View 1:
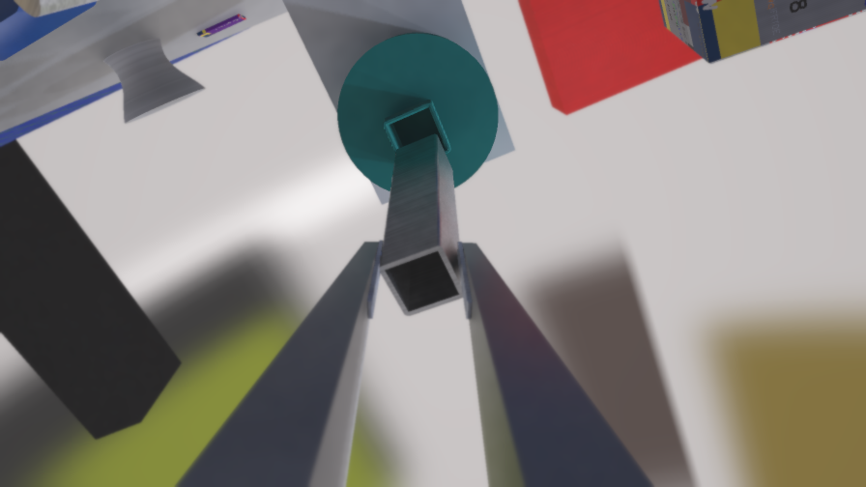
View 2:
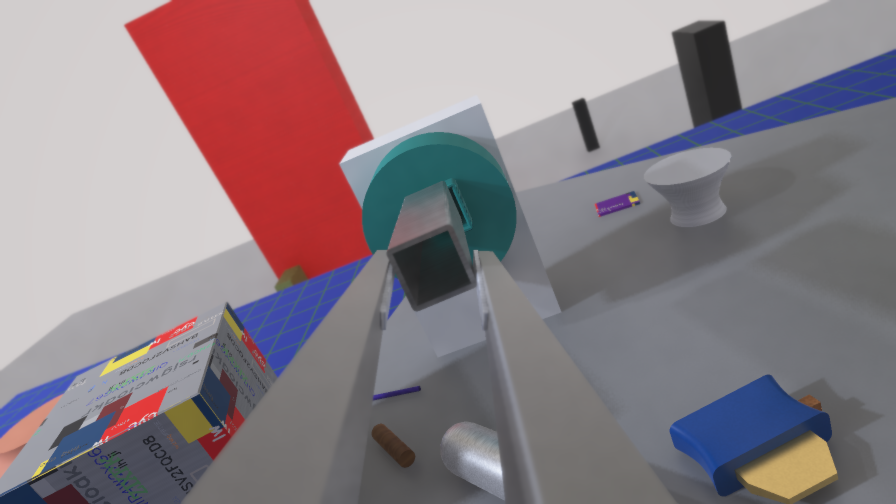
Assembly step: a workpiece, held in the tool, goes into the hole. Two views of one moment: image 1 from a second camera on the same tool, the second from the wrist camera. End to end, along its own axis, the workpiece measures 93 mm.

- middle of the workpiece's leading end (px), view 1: [424, 161]
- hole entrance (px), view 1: [417, 137]
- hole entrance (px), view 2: [440, 215]
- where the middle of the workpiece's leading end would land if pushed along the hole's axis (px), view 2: [433, 199]
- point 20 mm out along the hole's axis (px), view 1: [416, 146]
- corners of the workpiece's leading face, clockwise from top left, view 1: [394, 150], [436, 132], [453, 172], [413, 187]
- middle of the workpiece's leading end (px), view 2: [432, 209]
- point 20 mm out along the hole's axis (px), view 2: [440, 230]
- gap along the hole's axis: 13.8 mm
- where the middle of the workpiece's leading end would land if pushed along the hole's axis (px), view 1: [424, 154]
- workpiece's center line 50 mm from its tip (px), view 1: [423, 213]
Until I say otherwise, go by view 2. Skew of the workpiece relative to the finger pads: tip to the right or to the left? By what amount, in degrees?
0 degrees
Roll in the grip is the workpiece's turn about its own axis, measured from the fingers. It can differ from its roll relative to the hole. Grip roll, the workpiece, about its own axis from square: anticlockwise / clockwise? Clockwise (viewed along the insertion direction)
anticlockwise
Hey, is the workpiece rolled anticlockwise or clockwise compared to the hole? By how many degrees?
0 degrees
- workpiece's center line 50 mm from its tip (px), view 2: [432, 234]
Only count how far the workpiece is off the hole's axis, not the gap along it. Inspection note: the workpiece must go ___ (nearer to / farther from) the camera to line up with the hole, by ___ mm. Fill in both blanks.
Farther from, 7.9 mm
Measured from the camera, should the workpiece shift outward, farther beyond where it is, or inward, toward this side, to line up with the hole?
Outward
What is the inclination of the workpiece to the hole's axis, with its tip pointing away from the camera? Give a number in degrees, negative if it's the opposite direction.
8
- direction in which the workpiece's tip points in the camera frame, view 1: [-0.01, -0.52, 0.85]
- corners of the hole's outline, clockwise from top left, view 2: [411, 205], [451, 188], [468, 226], [429, 242]
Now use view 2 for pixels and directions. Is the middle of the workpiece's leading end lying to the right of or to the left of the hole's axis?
left
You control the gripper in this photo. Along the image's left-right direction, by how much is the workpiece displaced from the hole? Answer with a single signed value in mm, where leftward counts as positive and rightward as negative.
+3.5 mm
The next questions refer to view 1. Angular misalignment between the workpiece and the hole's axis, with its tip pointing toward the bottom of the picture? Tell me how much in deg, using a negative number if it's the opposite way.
-8
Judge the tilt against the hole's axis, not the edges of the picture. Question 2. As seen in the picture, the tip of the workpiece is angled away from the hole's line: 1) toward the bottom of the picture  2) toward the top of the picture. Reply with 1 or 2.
2
